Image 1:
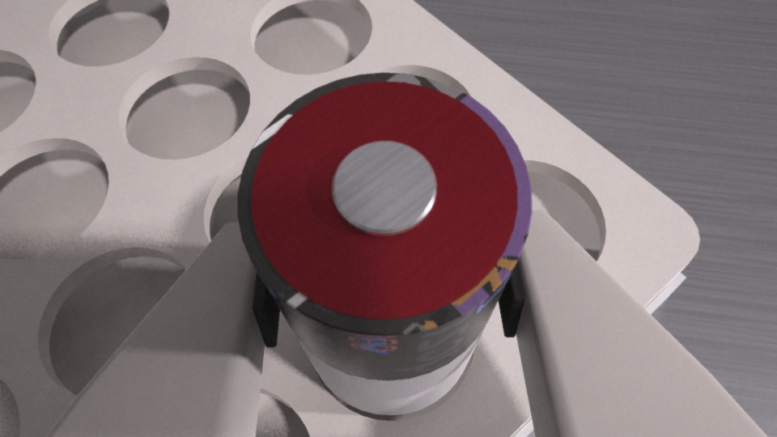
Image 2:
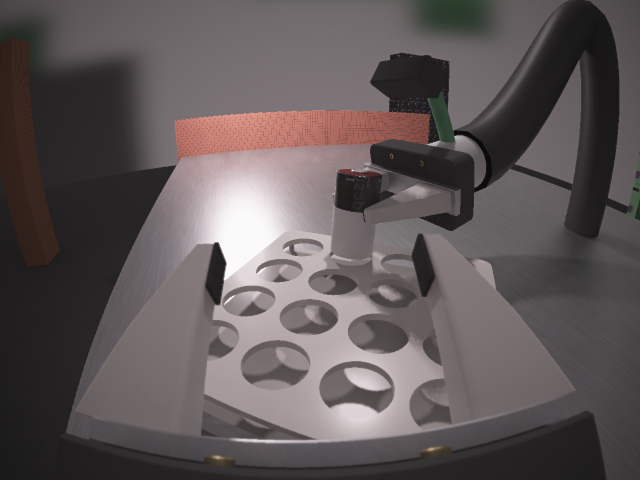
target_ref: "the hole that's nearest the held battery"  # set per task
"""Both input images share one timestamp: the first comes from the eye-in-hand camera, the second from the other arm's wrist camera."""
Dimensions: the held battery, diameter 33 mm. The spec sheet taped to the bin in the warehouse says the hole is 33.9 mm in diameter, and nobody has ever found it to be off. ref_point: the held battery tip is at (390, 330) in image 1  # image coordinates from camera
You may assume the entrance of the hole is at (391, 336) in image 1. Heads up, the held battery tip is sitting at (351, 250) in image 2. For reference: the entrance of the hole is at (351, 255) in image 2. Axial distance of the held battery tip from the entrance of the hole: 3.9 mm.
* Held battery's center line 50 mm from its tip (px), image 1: (386, 229)
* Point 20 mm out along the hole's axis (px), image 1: (389, 299)
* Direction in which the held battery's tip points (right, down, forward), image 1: [0.01, 0.42, 0.91]
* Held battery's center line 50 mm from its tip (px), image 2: (358, 187)
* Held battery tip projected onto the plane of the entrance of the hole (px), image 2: (351, 255)
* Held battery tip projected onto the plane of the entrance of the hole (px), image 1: (390, 336)

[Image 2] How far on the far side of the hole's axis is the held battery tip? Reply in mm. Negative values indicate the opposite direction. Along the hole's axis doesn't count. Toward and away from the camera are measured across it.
-0.2

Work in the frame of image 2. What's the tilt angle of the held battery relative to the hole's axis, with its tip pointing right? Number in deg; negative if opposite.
-3

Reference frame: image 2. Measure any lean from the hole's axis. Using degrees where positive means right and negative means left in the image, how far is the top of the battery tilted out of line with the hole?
3°

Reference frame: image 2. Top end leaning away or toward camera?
away

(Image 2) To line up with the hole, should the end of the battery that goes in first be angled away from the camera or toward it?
away

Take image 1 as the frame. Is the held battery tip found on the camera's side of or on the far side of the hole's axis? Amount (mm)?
0.0 mm
